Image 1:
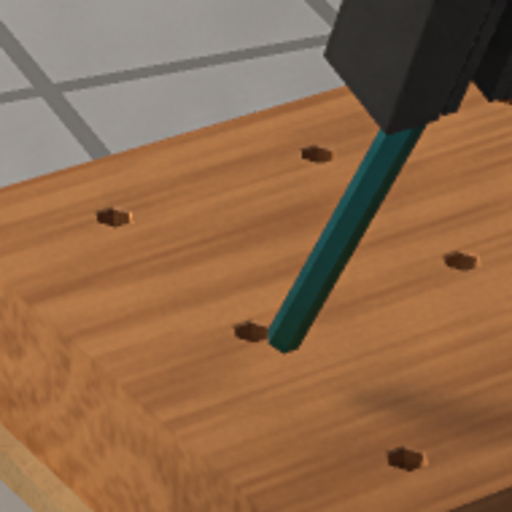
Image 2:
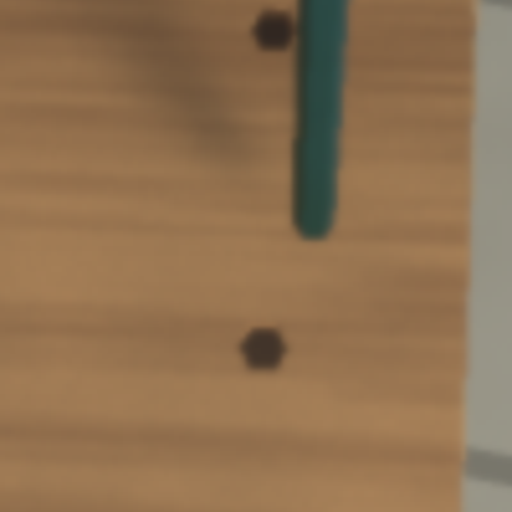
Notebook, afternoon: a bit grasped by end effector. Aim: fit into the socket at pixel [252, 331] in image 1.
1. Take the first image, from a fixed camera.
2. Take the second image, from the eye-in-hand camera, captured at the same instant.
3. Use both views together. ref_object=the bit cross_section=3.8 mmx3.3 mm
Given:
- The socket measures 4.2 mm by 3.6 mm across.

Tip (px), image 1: [282, 340]
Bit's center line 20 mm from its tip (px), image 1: [346, 227]
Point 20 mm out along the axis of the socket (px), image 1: [260, 172]
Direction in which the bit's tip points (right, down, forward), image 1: [-0.33, 0.58, 0.74]
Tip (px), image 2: [313, 224]
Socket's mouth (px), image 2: [262, 347]
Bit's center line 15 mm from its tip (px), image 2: [317, 130]
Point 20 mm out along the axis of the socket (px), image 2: [271, 341]
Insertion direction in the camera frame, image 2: [-0.03, 0.04, 1.00]
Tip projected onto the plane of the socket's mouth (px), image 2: [309, 229]
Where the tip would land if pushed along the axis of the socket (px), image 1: [279, 387]

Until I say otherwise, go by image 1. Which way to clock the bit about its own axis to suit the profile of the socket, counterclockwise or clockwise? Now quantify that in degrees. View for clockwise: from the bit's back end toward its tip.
Unclear from this view: somewhere between 12 degrees clockwise and 16 degrees counterclockwise. A closer look or another angle would help.

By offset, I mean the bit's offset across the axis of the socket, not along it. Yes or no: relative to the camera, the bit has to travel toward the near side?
No

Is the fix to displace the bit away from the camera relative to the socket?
Yes

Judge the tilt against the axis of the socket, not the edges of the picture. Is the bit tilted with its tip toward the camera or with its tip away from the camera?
It's tilted 19° with its tip away from the camera.

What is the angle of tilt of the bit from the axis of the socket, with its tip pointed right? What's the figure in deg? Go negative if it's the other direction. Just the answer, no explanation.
-17

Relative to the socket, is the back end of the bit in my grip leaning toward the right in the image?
Yes
